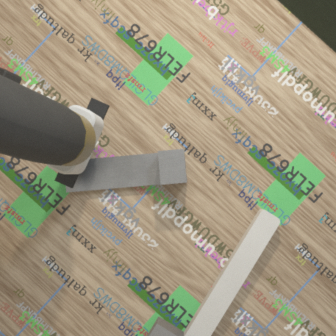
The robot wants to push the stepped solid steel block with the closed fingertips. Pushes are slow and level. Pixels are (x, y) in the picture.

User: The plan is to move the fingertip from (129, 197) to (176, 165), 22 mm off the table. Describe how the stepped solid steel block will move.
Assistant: It slides, and turns counterclockwise by about 20° (seen from above).
